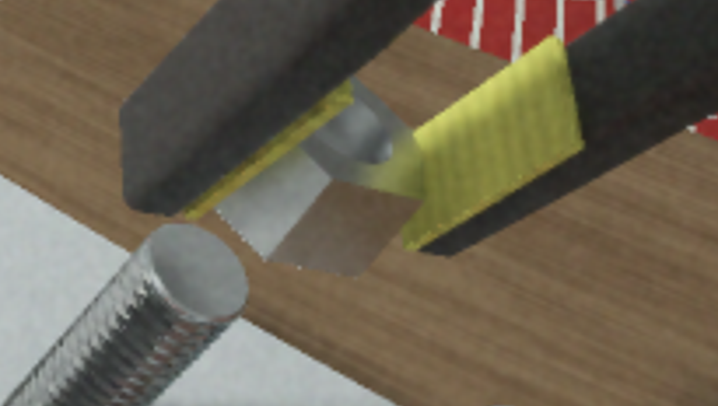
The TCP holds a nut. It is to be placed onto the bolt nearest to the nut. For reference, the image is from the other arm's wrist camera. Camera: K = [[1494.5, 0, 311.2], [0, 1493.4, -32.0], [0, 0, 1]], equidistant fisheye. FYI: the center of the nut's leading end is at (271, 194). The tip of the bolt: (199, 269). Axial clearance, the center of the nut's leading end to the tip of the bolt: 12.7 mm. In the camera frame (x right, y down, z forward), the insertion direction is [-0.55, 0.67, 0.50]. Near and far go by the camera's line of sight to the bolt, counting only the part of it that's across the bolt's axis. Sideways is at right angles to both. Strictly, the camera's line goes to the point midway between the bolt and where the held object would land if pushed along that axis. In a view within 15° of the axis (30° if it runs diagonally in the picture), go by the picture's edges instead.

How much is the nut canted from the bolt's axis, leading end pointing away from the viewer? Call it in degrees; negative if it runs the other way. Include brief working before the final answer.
Leading end at (271, 194)
10 mm back along its center line: (334, 116)
If it were straight, that would be at (332, 128)
The difference has a component of 11.3 px away from the viewer
At about 6.37 px/mm, that's 11.3 / 6.37 = 1.8 mm
Its tail end leans asin(1.8 / 10) = 10° that way, so its leading end points toward the viewer
Answer: -10

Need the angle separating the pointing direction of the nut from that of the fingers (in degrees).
26 deg

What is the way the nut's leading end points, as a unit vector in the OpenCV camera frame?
[-0.56, 0.75, 0.34]

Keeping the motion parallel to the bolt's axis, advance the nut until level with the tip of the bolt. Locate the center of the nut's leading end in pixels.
(200, 270)

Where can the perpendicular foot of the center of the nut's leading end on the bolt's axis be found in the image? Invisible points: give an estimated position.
(270, 193)
